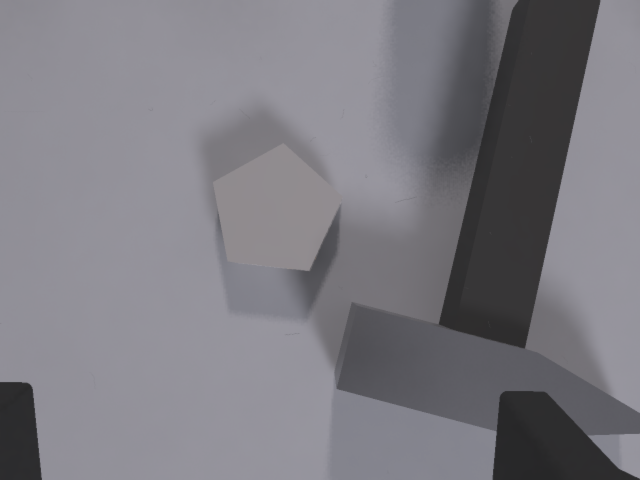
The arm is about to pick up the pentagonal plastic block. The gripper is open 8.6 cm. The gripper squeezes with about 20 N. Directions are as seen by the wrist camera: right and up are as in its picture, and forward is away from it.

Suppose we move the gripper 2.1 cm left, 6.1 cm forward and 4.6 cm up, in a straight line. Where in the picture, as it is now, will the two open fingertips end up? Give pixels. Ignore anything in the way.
(89, 218) and (358, 222)

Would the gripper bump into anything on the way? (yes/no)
no

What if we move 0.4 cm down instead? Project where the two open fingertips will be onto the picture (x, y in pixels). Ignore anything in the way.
(40, 467) and (493, 476)

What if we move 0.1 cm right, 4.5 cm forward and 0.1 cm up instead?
(137, 374) and (438, 380)

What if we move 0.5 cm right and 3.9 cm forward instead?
(143, 383) and (457, 388)

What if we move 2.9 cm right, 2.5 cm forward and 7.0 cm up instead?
(221, 112) and (575, 117)
